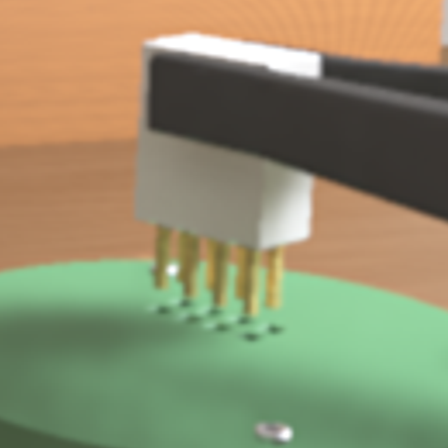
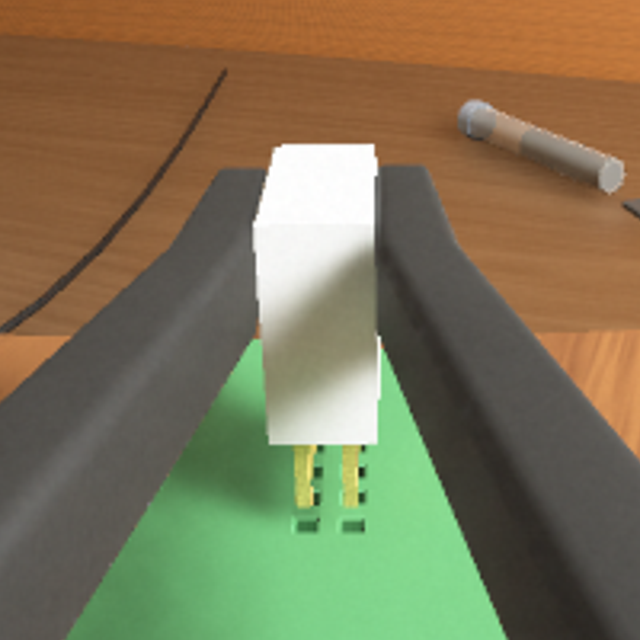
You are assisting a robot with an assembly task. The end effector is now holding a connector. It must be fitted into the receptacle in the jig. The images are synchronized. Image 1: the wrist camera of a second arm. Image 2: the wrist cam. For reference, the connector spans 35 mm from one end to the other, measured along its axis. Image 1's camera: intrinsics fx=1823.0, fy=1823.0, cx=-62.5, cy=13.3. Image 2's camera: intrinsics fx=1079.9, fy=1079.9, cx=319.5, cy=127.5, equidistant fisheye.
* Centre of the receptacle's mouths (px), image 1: (215, 319)
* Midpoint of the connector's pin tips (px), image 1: (215, 297)
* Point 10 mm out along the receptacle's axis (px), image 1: (219, 249)
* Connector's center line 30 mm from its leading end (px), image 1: (227, 84)
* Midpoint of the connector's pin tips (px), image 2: (330, 462)
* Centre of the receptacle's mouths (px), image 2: (331, 483)
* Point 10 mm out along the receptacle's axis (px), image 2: (328, 412)
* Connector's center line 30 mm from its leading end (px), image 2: (321, 223)
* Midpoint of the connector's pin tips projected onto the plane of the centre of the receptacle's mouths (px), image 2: (331, 483)
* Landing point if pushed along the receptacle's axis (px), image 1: (214, 319)
